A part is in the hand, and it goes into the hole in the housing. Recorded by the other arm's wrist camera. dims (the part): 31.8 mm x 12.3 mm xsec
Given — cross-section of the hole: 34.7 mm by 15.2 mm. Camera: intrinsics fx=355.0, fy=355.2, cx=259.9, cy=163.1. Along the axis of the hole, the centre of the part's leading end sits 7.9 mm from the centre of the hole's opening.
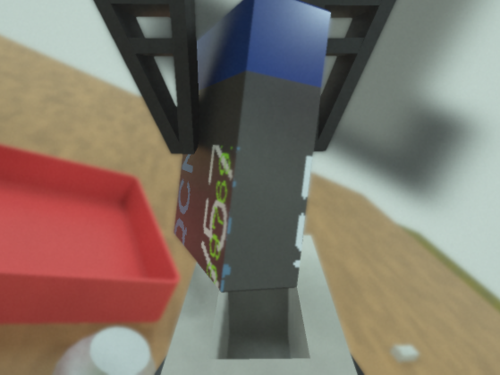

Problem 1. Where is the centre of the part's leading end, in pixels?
[223, 256]

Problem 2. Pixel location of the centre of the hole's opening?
[258, 289]

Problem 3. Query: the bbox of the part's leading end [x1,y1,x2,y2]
[173, 234, 296, 293]

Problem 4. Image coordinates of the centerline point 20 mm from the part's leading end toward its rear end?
[236, 148]

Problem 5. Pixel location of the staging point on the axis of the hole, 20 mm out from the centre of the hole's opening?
[257, 191]

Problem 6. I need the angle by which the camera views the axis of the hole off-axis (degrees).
56

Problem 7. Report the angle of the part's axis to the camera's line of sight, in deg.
73

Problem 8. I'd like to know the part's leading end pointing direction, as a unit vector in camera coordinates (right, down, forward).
[-0.12, 0.99, 0.03]

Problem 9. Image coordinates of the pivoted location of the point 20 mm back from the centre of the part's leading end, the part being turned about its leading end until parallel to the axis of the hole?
[220, 150]

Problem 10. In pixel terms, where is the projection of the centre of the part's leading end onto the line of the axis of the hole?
[258, 252]

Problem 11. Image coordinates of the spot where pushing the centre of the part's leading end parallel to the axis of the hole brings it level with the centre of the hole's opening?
[225, 294]

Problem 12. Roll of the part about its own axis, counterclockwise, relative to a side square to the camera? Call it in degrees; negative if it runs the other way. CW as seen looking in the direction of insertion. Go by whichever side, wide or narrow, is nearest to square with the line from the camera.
21

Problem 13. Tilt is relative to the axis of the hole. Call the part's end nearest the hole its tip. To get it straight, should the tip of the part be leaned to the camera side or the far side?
Lean it 12° to the far side.

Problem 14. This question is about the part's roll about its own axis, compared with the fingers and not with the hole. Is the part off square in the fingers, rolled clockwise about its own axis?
no

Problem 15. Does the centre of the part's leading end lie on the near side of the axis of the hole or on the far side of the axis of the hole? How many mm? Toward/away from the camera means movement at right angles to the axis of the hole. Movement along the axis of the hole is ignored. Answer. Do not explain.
1 mm to the near side

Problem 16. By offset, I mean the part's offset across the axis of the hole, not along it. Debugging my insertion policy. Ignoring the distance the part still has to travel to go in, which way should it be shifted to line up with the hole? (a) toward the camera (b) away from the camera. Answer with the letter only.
b

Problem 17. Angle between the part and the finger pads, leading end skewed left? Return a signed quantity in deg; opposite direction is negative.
8

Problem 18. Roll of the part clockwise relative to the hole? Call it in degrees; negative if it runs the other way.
-24

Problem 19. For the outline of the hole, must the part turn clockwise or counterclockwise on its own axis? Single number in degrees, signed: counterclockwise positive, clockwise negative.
-24

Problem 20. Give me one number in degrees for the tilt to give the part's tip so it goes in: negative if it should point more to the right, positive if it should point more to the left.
-8°
